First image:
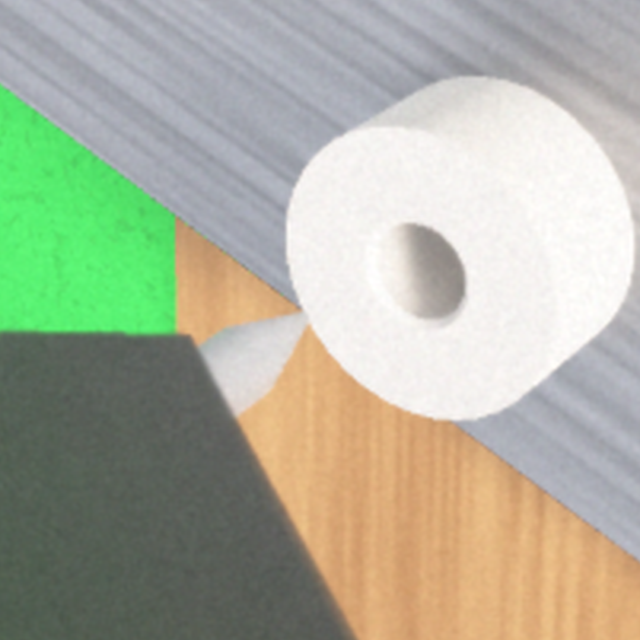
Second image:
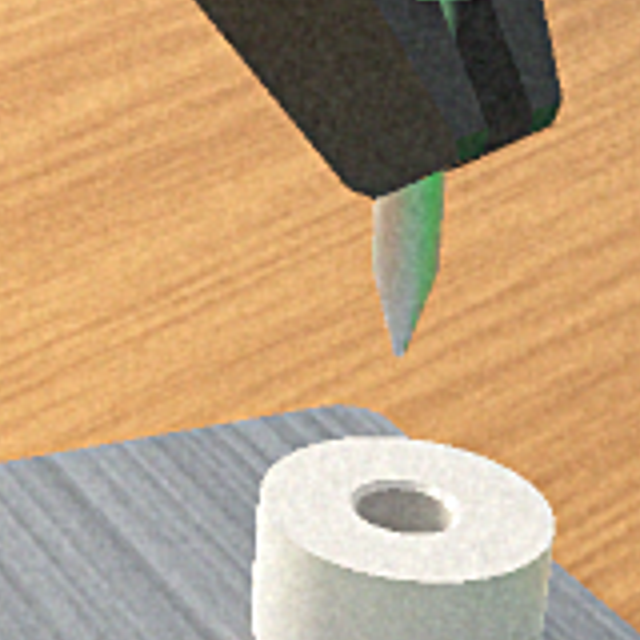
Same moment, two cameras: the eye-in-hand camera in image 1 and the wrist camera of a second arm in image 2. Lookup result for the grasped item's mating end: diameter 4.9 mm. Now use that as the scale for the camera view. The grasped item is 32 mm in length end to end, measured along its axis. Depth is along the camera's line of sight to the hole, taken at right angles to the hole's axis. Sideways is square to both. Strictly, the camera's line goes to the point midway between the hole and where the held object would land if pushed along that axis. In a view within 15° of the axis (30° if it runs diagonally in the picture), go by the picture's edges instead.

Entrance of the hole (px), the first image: (416, 274)
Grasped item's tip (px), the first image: (304, 317)
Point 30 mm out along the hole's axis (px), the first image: (164, 451)
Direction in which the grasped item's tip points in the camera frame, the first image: [0.60, -0.27, 0.75]
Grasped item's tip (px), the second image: (399, 355)
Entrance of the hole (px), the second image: (405, 506)
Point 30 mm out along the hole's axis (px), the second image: (438, 158)
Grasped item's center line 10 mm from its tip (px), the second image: (407, 235)
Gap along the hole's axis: 14.3 mm
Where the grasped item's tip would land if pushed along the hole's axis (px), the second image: (384, 517)
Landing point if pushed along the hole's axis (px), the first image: (416, 240)
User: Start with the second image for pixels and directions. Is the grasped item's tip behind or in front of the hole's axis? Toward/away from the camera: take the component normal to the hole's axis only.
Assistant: In front
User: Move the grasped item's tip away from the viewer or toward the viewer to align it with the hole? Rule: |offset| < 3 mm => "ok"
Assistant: ok
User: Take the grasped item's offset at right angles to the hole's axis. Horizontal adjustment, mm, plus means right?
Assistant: 1.5 mm
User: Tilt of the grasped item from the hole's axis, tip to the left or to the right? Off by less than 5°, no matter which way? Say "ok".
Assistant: ok
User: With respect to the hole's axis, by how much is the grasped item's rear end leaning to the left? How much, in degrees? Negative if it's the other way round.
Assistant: +1.1
